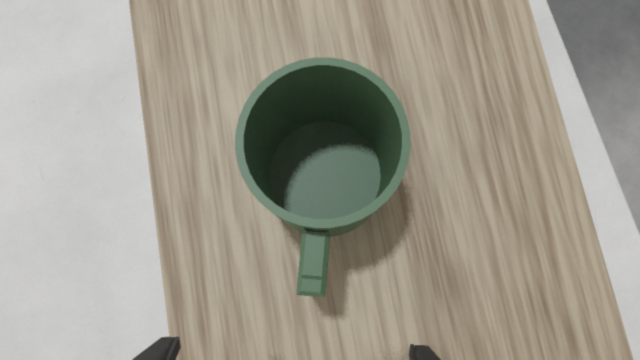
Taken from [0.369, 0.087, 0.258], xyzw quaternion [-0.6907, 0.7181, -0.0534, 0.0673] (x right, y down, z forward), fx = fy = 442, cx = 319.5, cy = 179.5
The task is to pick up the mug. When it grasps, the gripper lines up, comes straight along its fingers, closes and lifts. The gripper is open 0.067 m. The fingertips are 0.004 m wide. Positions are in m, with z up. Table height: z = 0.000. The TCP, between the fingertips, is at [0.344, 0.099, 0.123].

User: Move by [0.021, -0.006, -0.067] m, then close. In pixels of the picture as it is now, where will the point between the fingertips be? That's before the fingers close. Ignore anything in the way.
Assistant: [317, 266]

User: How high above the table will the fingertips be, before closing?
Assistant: 0.056 m

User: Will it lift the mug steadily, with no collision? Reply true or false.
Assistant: true
